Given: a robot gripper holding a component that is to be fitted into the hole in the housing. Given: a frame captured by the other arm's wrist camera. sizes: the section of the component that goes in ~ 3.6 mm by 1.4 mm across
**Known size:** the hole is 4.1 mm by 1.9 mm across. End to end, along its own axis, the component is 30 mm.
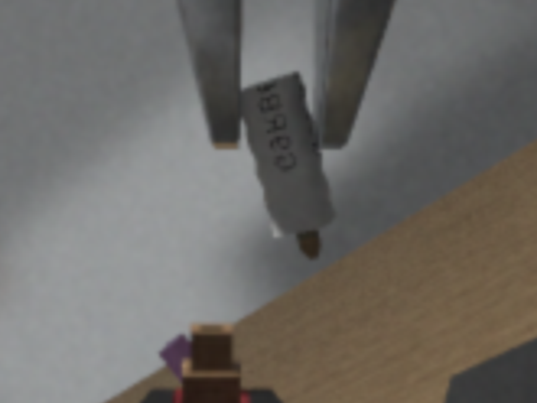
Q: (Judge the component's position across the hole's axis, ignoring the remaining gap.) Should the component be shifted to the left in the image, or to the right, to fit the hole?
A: It should be shifted to the left.
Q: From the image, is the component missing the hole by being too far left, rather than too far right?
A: No
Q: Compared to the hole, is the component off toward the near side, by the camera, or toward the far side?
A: Toward the far side, 7.3 mm.
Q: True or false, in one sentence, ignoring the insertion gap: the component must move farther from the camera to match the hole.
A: False, it must not move farther from the camera.
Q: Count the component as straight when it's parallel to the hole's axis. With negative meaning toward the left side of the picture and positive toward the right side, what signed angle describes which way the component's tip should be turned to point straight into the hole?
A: -17.4°
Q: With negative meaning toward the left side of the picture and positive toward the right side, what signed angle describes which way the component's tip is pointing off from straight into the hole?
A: +17.4°
